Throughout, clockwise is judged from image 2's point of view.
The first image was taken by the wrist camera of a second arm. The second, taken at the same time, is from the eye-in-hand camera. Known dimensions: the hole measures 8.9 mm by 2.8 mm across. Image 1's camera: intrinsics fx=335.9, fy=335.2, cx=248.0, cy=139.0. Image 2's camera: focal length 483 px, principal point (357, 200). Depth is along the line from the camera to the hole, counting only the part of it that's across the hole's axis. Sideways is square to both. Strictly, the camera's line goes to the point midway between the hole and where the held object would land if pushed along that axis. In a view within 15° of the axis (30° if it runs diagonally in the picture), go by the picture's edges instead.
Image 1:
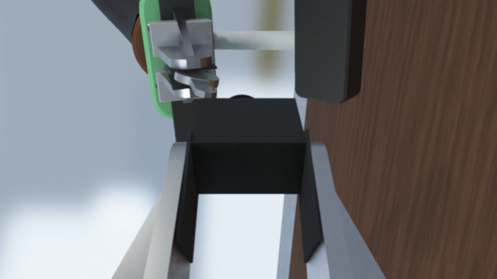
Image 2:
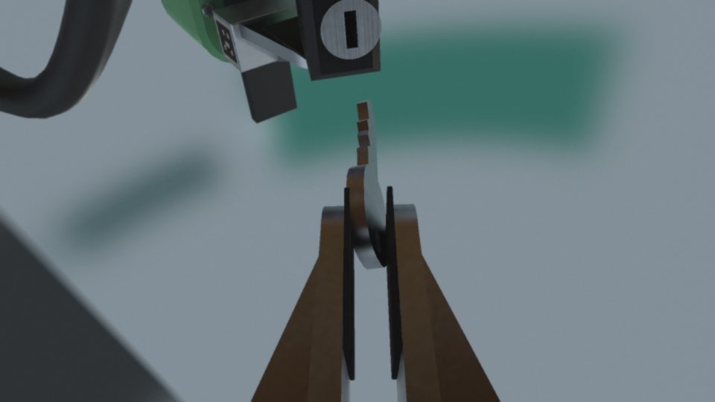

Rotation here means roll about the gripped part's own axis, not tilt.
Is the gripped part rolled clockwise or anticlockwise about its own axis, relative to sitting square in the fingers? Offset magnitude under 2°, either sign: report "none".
Anticlockwise
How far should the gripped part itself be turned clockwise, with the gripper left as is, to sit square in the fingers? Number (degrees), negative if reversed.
14
